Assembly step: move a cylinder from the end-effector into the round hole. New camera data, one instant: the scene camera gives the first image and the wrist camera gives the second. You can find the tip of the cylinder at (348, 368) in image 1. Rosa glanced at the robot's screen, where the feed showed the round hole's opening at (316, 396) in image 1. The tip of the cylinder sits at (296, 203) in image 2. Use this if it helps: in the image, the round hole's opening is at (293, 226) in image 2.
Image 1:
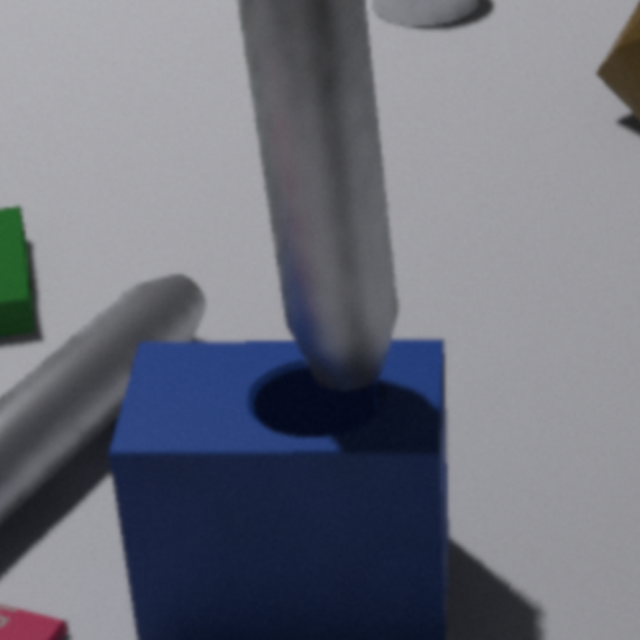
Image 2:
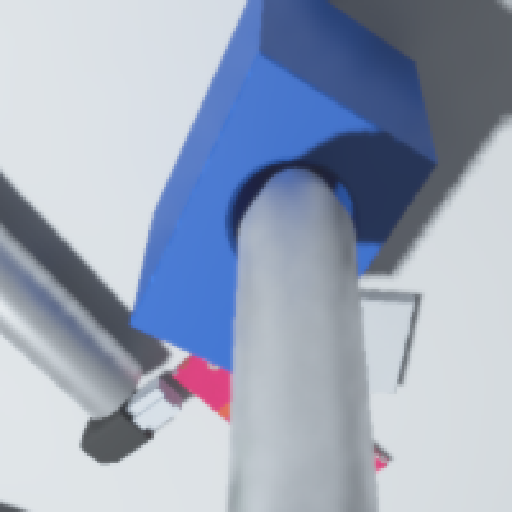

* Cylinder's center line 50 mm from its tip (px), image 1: (322, 167)
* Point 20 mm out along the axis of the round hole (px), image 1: (310, 318)
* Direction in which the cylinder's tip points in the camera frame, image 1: [0.13, 0.77, 0.62]
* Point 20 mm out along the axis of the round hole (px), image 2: (292, 274)
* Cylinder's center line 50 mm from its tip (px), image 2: (299, 355)
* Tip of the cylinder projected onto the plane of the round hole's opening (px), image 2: (296, 192)
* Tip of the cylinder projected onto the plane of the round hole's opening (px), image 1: (350, 388)
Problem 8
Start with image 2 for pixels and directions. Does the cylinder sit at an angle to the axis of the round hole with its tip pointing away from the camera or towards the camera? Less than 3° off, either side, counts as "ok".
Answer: Towards
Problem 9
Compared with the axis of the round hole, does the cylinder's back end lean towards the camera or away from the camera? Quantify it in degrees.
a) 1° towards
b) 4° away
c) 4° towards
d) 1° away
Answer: b
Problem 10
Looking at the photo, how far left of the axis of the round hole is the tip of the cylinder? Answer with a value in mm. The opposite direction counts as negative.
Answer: -0.7
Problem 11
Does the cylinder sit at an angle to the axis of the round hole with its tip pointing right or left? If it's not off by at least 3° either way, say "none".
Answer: none
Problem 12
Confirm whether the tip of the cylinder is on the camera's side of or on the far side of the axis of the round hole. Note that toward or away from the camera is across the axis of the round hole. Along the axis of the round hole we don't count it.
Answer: Camera's side
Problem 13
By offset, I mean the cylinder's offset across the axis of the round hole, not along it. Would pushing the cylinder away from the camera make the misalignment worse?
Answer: No
